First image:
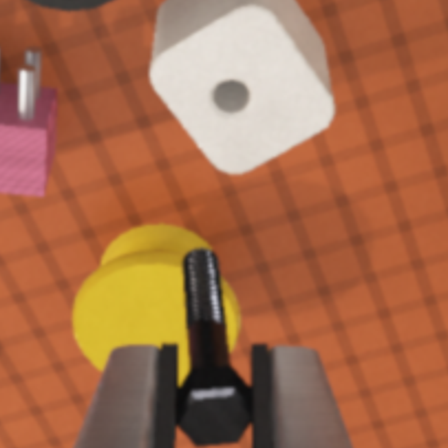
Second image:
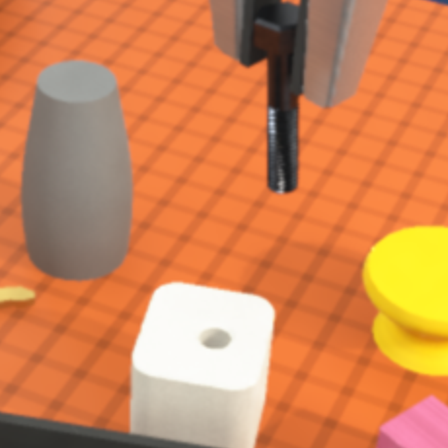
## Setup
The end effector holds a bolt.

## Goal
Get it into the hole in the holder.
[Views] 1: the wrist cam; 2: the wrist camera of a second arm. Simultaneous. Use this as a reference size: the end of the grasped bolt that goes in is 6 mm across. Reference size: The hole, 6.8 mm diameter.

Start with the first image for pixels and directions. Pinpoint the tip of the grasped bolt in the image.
(200, 262)
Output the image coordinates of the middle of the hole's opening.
(231, 98)
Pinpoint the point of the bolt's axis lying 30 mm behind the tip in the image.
(212, 390)
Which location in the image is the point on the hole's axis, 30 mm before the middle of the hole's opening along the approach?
(233, 191)
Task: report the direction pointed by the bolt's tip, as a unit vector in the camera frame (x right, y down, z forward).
[-0.07, -0.47, 0.88]
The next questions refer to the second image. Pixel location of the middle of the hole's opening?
(215, 335)
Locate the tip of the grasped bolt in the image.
(282, 185)
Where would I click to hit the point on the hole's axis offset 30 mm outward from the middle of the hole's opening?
(224, 216)
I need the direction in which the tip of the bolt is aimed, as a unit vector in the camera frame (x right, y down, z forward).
[0.02, 0.80, 0.61]
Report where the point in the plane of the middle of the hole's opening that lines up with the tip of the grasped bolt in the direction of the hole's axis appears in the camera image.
(267, 325)
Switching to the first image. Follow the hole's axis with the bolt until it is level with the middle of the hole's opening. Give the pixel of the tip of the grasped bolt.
(203, 147)
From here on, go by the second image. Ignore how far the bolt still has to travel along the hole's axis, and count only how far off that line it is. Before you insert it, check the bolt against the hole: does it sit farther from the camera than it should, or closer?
Farther
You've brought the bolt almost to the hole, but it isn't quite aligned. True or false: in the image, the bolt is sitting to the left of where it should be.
False
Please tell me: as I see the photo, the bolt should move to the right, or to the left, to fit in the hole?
To the left
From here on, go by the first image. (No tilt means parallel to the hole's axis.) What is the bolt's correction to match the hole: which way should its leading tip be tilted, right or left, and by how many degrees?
Right, 4.1 degrees
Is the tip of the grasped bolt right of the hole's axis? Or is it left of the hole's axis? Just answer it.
Left
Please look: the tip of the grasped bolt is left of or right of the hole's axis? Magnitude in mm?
Left, 5 mm
